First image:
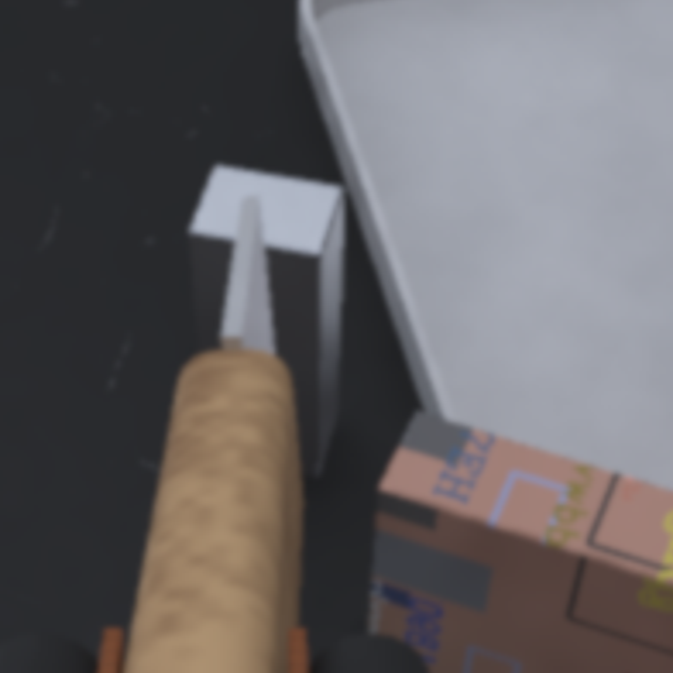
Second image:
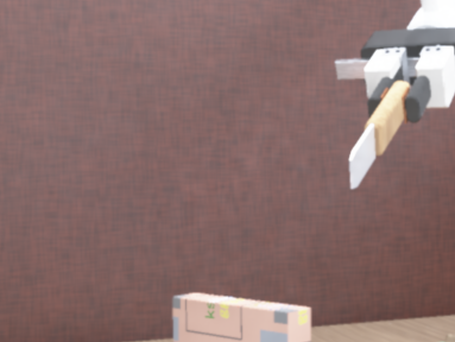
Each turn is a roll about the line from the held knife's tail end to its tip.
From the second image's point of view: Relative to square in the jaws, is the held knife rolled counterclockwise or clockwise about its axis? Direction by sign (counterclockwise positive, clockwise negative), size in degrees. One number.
-5
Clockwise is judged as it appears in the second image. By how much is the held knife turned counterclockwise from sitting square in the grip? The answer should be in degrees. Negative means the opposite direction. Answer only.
-5
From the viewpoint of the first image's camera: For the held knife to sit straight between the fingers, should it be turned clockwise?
Yes
